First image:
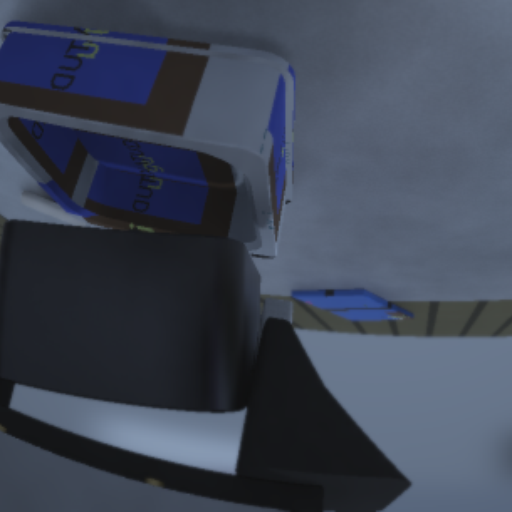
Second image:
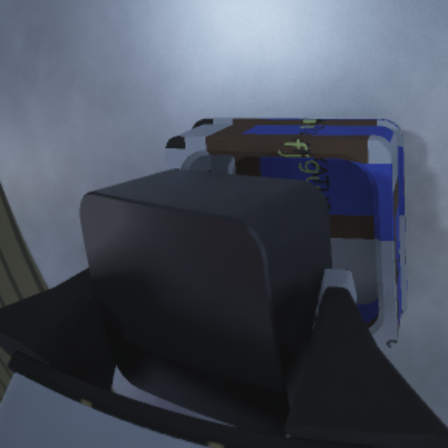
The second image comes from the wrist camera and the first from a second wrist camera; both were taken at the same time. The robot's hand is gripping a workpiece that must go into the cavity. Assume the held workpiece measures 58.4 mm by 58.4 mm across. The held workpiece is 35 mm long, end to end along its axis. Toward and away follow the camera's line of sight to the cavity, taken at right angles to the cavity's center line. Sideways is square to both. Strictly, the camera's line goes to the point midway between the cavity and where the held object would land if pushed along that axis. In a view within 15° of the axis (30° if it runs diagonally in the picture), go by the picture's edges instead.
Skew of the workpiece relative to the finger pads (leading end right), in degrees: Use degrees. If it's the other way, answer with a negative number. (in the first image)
-8
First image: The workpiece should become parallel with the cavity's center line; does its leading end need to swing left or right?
right
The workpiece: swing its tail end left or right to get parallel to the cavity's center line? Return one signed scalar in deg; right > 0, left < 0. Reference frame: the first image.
-9
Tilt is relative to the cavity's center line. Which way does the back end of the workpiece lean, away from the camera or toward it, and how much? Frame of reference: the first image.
Away from the camera, 2 degrees.
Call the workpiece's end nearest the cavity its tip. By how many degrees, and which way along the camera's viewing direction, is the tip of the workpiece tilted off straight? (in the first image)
2° toward the camera
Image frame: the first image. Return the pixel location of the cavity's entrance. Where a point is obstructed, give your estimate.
x=137, y=197
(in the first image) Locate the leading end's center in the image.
x=144, y=255
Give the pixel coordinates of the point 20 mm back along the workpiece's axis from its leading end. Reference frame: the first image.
x=140, y=332
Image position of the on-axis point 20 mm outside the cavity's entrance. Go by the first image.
x=117, y=266
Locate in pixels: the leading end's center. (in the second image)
x=243, y=269
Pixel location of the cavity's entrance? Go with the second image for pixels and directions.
x=278, y=253
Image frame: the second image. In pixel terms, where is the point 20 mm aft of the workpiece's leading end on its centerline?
x=205, y=297
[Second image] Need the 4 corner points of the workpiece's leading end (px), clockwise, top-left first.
x=161, y=168, x=326, y=183, x=339, y=366, x=186, y=329
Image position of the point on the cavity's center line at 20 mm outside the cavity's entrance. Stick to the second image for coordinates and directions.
x=256, y=284
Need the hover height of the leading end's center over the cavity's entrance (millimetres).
15.1 mm
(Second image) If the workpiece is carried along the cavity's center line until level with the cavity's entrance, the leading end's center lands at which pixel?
x=260, y=247
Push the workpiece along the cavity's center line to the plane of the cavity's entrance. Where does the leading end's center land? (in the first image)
x=158, y=203
